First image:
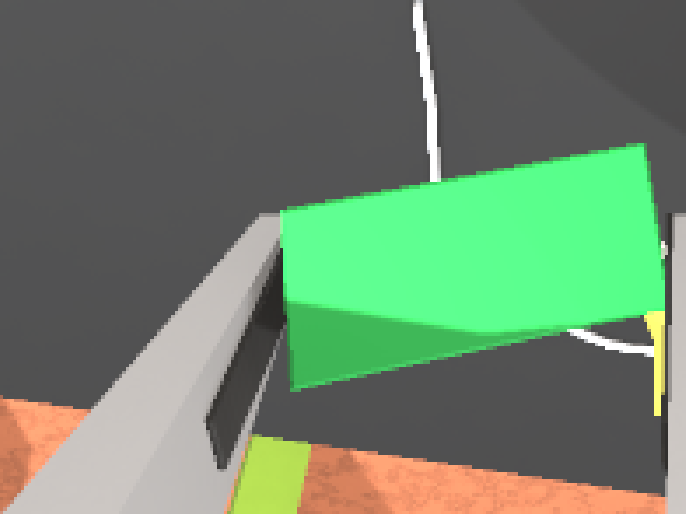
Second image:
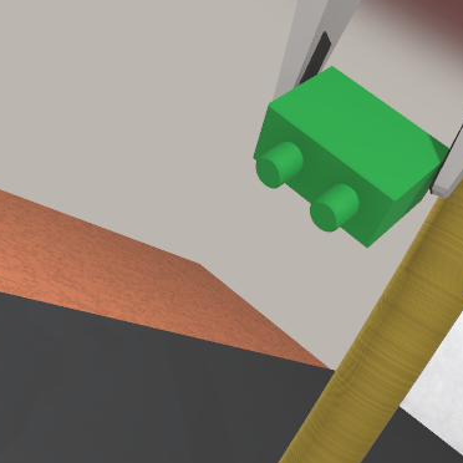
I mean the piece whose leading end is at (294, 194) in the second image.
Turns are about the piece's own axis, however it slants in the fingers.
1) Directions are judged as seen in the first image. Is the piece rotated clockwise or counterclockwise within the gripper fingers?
counterclockwise

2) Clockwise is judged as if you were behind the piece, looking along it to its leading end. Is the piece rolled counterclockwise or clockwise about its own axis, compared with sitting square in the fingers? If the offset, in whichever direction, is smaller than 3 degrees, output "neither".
counterclockwise

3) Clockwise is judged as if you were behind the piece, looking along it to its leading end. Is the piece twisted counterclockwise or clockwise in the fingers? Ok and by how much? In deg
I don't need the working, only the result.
10.5 degrees counterclockwise

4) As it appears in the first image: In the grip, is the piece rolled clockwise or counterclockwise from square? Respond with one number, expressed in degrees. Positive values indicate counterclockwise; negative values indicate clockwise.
10.5
